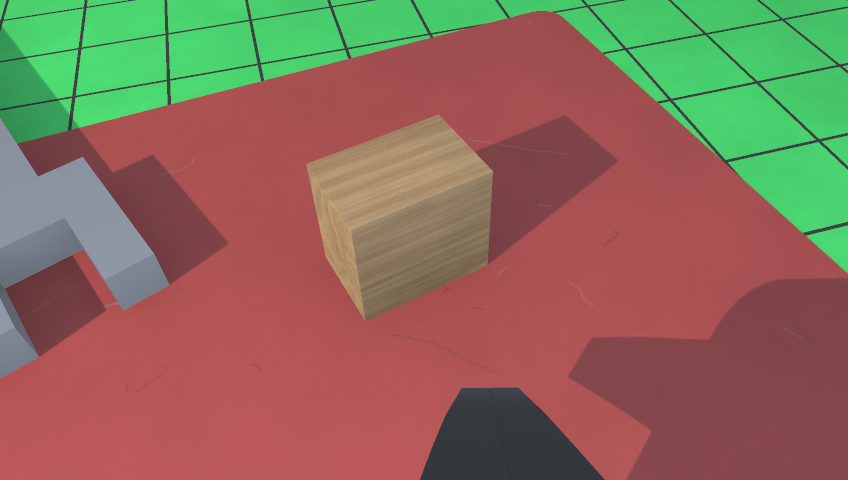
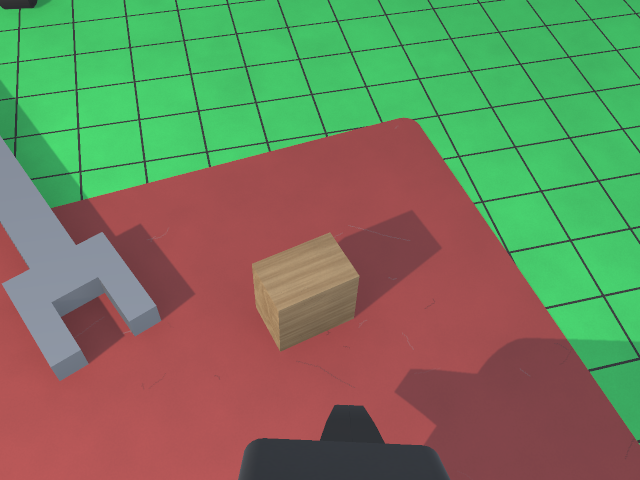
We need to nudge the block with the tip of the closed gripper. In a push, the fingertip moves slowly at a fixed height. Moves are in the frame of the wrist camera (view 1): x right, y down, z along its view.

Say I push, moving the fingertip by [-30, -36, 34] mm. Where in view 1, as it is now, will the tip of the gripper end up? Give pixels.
[366, 235]

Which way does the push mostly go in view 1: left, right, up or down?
up

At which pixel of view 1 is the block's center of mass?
[402, 217]

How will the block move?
It slides, and turns clockwise by about 20° (seen from above).

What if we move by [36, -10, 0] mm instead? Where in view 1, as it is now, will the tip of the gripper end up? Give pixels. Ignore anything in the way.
[653, 357]

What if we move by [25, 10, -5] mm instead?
[612, 457]

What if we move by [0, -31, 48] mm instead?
[473, 254]

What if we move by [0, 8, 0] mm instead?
[489, 438]

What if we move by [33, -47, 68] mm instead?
[573, 201]

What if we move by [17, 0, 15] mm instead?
[552, 386]
